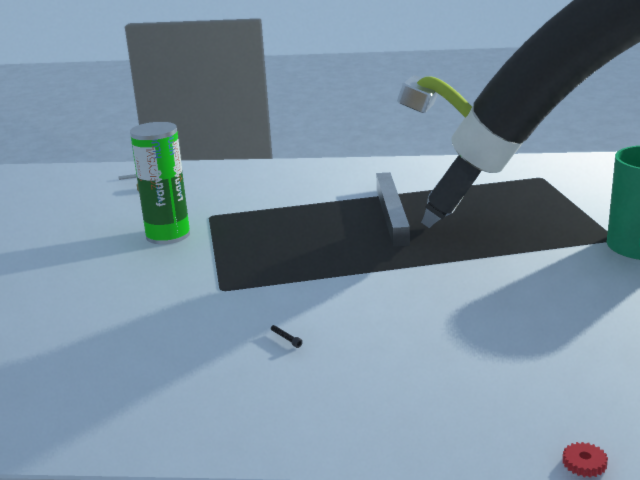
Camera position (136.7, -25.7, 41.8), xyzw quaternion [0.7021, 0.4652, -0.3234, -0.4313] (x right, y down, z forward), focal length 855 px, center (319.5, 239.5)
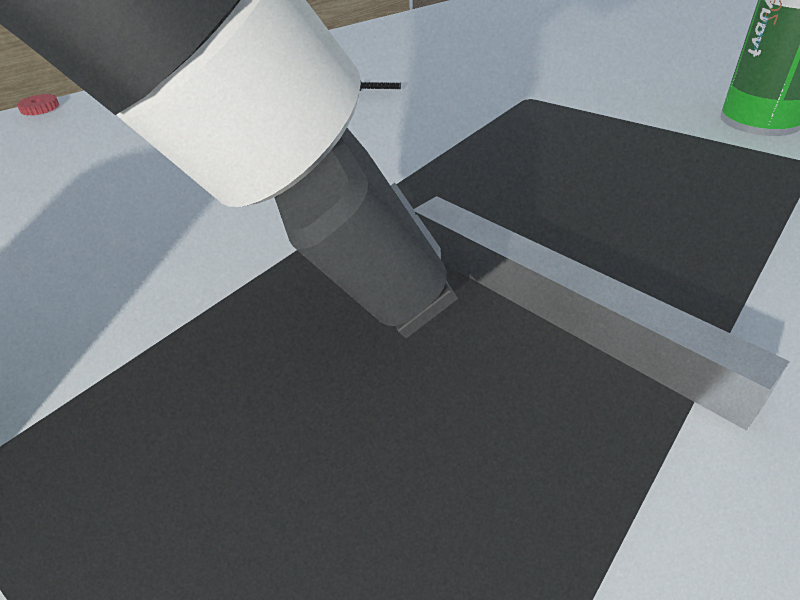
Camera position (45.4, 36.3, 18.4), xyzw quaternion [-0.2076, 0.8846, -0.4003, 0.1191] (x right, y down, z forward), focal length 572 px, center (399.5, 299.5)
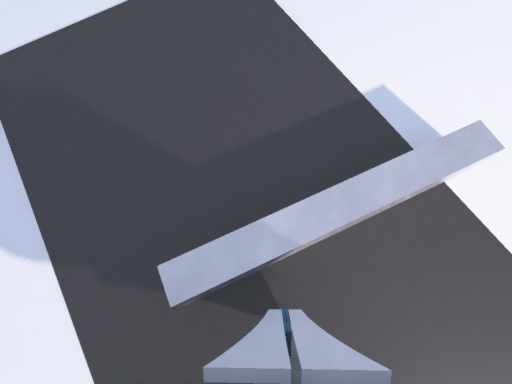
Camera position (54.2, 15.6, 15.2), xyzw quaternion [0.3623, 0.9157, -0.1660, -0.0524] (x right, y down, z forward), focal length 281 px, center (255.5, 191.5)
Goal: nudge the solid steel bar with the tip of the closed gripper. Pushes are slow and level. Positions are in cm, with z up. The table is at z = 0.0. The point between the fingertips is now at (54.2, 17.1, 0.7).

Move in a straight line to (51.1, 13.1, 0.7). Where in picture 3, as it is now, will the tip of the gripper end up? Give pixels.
(272, 213)

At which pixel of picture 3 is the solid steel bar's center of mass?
(335, 210)

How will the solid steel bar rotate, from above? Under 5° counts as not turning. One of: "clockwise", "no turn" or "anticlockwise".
clockwise

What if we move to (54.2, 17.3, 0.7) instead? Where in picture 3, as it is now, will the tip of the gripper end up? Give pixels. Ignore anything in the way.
(286, 322)
